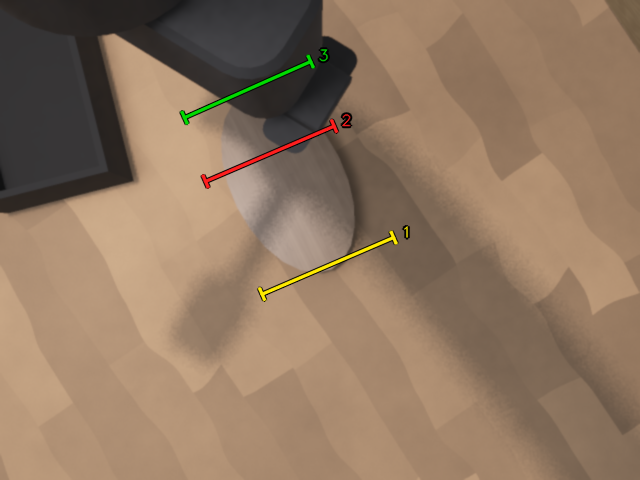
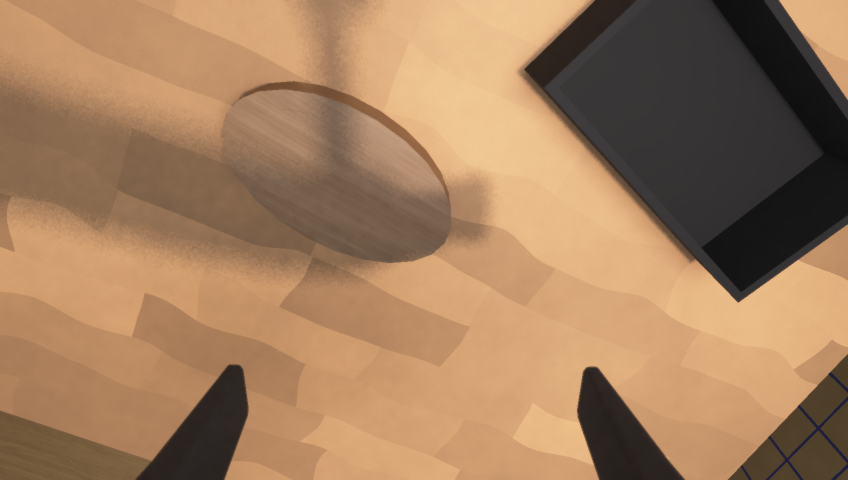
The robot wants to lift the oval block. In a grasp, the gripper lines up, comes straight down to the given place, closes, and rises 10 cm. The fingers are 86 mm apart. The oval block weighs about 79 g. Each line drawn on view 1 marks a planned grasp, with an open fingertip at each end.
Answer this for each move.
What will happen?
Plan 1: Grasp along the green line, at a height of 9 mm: It slips out as the fingers close.
